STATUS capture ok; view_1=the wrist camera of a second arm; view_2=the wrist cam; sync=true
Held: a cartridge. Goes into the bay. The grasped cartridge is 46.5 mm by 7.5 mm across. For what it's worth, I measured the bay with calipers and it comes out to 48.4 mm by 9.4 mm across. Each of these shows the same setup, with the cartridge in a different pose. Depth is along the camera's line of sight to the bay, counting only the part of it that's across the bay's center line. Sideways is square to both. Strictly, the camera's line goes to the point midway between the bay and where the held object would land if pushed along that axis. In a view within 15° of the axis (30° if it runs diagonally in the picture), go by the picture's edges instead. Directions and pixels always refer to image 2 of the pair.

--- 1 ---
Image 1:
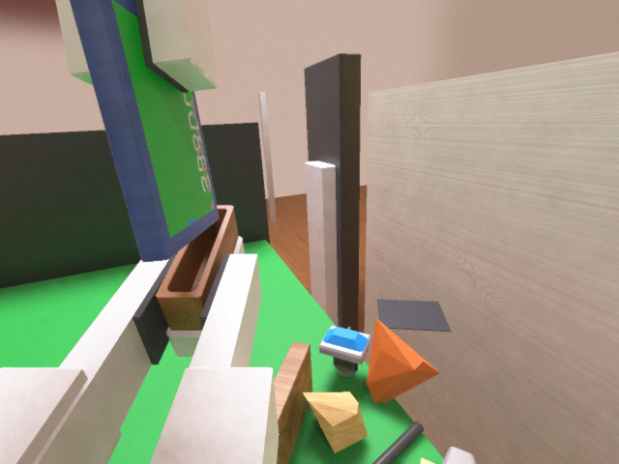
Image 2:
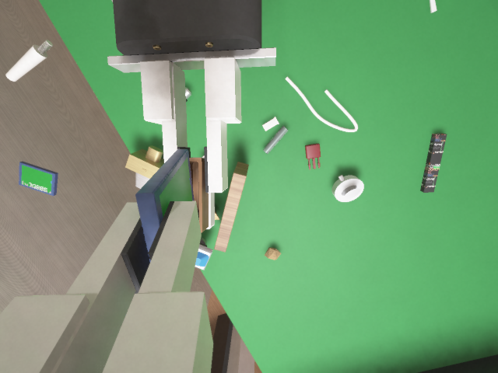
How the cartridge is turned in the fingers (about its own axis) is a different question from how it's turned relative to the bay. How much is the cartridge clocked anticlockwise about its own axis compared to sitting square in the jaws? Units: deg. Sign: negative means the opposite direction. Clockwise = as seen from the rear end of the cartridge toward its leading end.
0
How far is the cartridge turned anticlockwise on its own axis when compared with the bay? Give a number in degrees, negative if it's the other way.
0
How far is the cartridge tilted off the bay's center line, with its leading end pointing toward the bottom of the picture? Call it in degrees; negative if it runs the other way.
-22

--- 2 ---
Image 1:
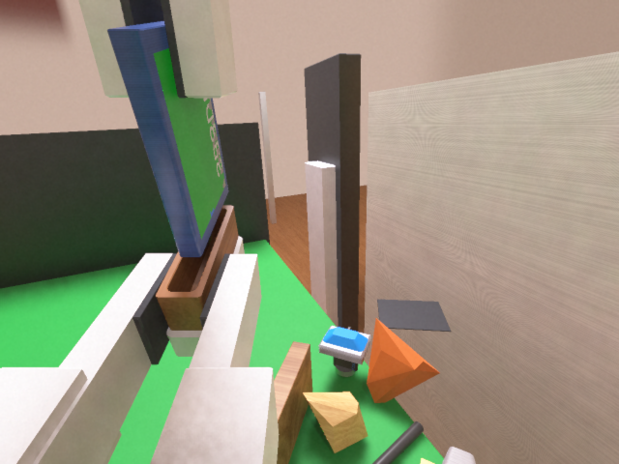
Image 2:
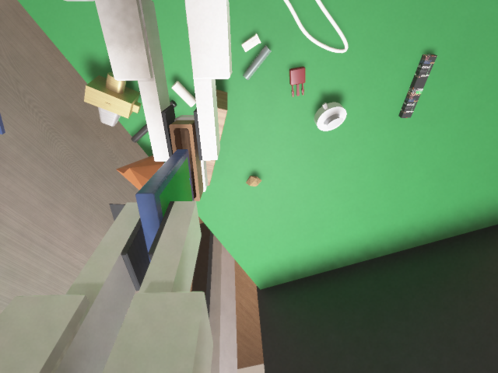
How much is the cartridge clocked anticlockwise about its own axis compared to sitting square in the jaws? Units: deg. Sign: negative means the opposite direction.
0
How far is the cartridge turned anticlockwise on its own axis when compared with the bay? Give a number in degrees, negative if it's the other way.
0
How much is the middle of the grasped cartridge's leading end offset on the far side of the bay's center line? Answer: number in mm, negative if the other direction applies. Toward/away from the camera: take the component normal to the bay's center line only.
9.5
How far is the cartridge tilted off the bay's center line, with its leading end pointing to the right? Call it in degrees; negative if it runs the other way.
0

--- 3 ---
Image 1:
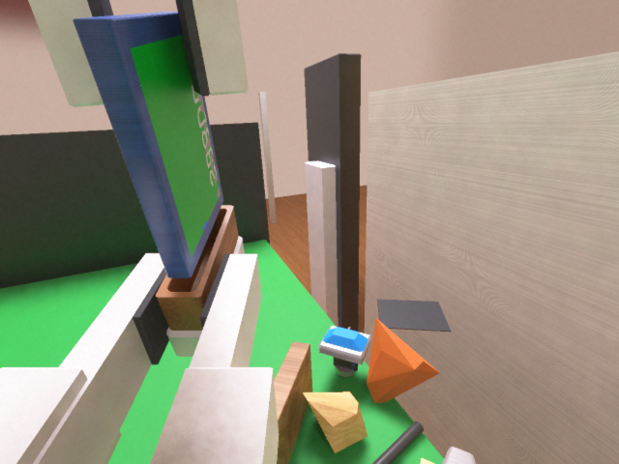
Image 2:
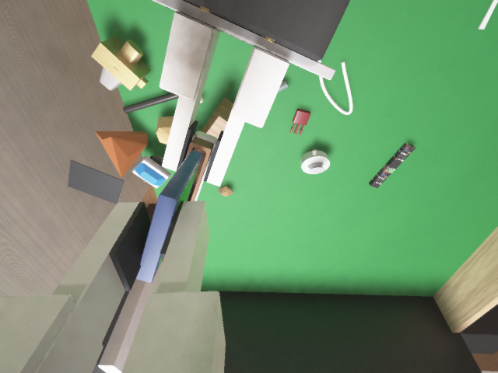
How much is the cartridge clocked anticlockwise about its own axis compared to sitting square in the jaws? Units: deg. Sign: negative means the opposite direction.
-22
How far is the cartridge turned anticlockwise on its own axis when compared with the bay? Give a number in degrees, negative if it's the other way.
0
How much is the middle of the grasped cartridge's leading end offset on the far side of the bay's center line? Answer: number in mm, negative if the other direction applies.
-0.5
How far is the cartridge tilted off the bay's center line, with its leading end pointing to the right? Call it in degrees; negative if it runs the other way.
0

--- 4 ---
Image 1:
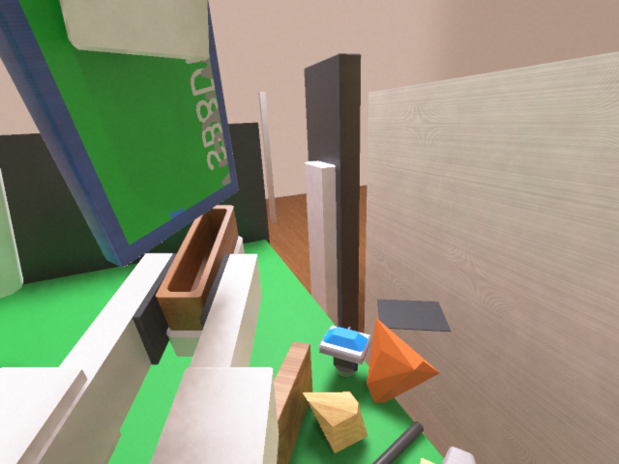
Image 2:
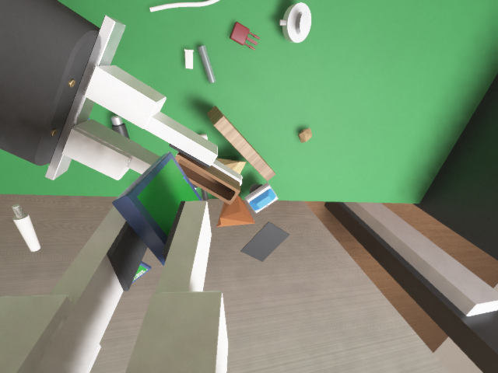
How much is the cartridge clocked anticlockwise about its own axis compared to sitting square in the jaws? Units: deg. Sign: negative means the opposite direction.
26
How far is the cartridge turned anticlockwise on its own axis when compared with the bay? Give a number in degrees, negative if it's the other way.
-29
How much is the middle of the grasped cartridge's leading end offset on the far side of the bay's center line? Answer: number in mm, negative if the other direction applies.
-0.3
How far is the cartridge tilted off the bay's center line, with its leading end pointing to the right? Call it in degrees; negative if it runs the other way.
0

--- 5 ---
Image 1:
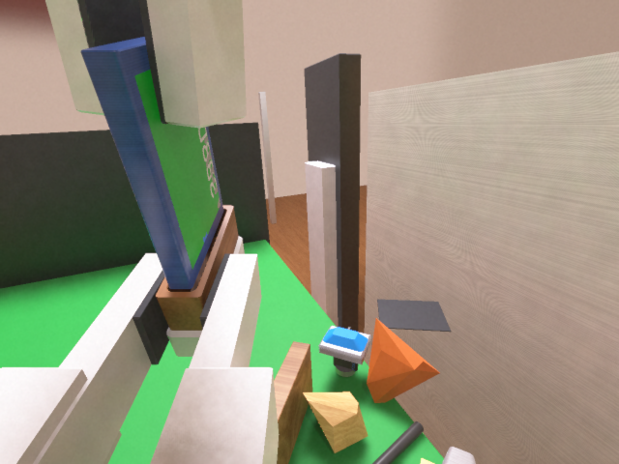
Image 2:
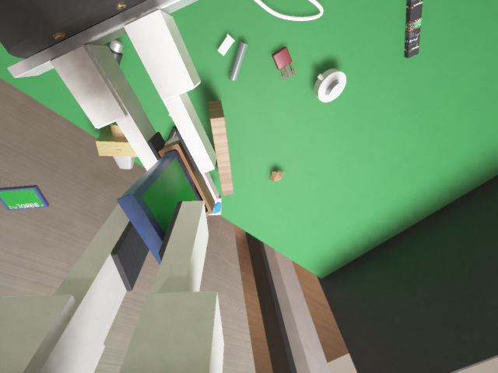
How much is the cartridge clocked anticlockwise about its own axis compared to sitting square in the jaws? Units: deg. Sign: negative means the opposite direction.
20
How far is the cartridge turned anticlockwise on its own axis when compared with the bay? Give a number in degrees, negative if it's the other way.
0
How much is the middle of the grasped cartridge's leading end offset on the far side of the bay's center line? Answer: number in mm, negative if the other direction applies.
-0.4
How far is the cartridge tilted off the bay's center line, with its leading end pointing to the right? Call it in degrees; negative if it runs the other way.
0

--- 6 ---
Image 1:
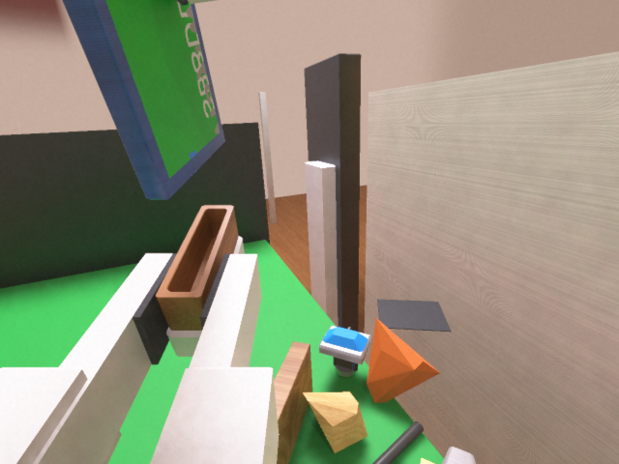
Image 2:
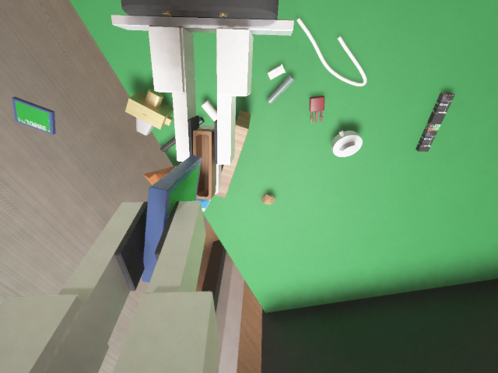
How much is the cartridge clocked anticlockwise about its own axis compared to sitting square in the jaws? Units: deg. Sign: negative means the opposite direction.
-12
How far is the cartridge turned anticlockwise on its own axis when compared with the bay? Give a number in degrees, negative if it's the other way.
-8
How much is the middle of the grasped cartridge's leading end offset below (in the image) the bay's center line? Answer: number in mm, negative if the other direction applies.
9.2
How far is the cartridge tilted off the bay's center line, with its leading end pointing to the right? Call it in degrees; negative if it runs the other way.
-3
